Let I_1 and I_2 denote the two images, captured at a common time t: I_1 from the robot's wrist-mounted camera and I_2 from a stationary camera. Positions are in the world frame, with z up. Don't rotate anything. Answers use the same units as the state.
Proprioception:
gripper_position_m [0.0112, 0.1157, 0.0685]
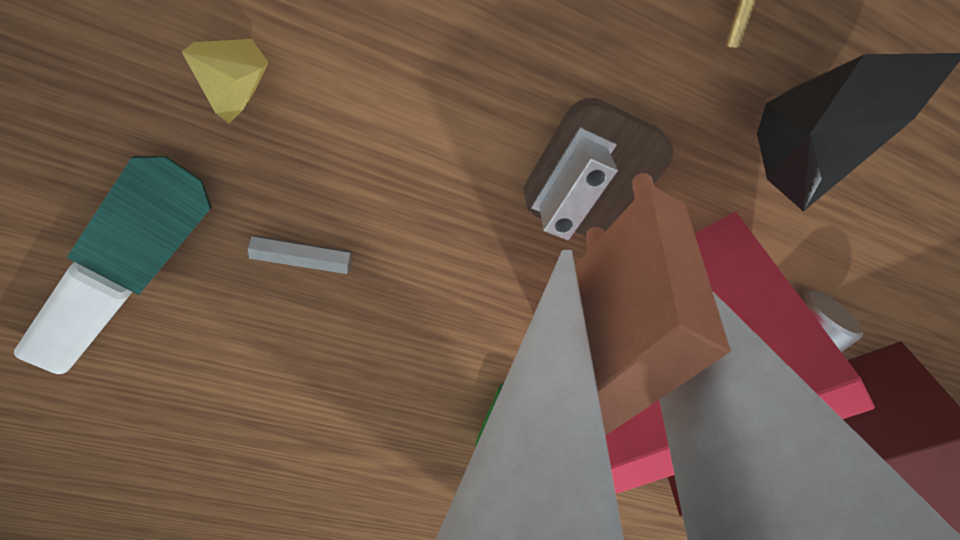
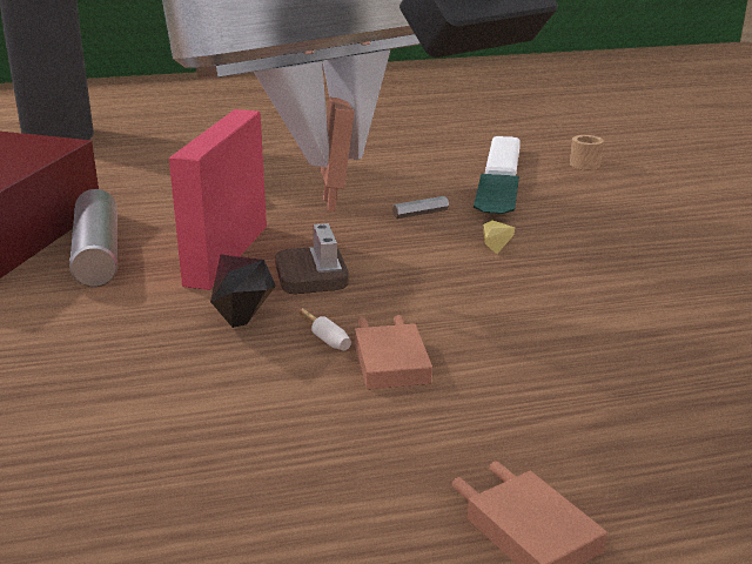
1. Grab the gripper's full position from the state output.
[0.0112, 0.1157, 0.0685]

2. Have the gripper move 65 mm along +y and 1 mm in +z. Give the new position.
[0.0112, 0.1807, 0.0695]

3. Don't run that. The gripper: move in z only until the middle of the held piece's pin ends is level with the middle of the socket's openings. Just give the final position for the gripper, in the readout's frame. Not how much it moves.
[0.0112, 0.1157, 0.0469]
